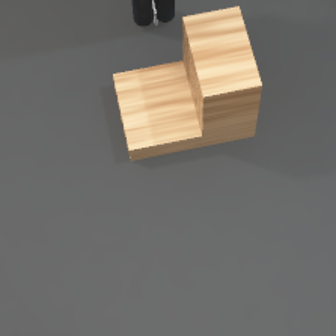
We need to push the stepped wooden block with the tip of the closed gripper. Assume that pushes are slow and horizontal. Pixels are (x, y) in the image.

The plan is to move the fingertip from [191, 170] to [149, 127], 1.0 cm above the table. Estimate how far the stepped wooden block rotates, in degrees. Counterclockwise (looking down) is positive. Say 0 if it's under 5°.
-30
